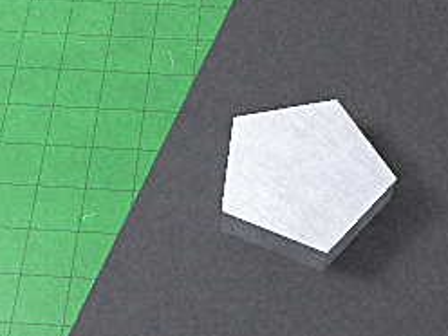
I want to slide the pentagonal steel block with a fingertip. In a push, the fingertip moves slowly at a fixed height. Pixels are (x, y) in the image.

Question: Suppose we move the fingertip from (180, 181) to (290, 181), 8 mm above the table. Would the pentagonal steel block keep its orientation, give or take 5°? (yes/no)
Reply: yes
